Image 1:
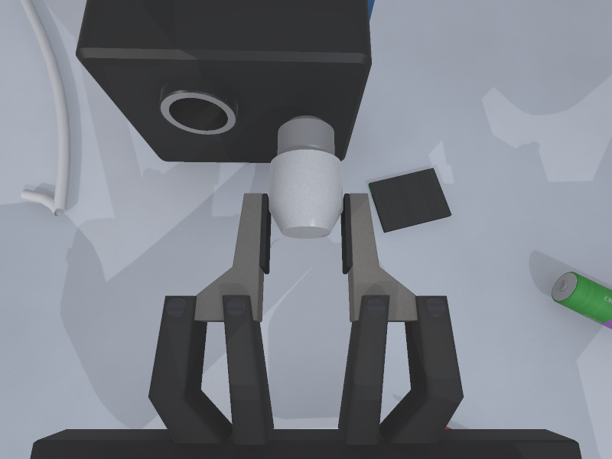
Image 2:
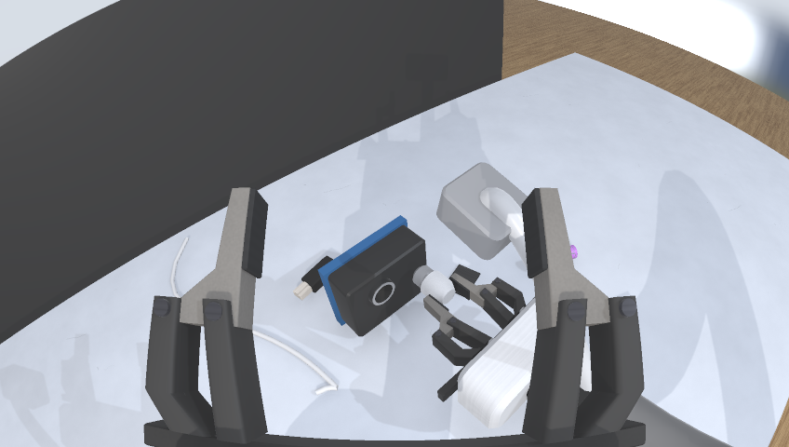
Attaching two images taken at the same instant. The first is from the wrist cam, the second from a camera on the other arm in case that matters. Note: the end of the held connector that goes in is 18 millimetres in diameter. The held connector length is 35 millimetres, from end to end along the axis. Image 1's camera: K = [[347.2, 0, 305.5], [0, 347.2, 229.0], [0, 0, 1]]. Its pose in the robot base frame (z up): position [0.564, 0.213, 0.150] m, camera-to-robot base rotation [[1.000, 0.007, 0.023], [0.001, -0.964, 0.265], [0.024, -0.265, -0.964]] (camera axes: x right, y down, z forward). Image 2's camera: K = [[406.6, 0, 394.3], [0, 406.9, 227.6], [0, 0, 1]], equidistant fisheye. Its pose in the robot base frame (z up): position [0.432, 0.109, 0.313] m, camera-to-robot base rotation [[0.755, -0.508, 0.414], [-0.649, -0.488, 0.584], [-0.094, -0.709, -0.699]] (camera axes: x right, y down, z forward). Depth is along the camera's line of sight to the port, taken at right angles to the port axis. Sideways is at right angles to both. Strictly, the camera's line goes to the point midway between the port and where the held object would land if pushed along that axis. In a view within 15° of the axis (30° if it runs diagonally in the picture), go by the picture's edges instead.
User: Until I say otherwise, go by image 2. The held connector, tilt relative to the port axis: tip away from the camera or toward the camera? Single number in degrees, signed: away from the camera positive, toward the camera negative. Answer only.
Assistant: 0
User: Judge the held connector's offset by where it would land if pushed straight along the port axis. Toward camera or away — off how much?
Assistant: 13.8 mm away from the camera.
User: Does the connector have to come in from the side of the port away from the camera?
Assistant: Yes
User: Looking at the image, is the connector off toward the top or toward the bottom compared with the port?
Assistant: It's off toward the top of the image.
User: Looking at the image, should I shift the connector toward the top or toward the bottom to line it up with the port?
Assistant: Shift it toward the bottom of the image.
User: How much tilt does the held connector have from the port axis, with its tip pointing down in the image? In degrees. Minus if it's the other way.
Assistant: 0
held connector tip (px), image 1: (306, 126)
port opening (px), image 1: (199, 115)
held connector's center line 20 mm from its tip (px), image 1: (306, 184)
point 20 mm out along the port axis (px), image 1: (193, 172)
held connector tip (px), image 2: (418, 272)
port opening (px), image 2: (383, 293)
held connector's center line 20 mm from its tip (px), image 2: (435, 286)
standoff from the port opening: 3.8 mm
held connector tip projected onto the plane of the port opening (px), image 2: (415, 270)
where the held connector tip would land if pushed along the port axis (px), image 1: (306, 116)
